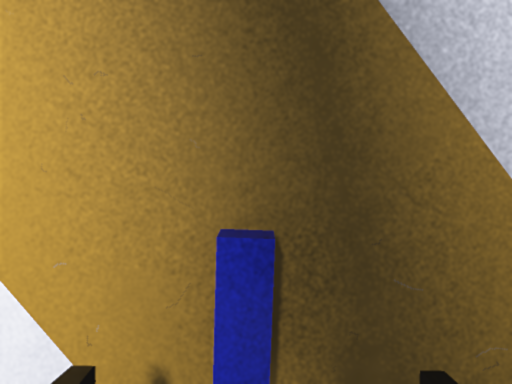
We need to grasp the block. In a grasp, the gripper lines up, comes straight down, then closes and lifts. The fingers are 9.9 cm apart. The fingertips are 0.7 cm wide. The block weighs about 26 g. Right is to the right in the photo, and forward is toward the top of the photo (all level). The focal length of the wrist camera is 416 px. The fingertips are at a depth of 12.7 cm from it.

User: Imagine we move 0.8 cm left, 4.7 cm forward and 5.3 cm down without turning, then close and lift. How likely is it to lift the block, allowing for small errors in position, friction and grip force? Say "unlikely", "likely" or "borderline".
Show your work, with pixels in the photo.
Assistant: Open fingertips: (122, 202) and (357, 205)
Their height above the table: 1.2 cm
Way in: clear.
Between the pads: nothing. They close 1.0 cm to the side of it.
Answer: unlikely

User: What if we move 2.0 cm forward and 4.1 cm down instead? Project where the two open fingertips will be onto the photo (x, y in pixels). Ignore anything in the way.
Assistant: (133, 271) and (382, 274)

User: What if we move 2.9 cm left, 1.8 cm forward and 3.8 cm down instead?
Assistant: (58, 279) and (309, 282)

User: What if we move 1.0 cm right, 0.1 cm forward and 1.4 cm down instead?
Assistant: (140, 350) and (432, 355)

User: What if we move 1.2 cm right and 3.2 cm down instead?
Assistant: (159, 329) and (418, 333)

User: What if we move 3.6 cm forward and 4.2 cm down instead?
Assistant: (133, 232) and (382, 235)
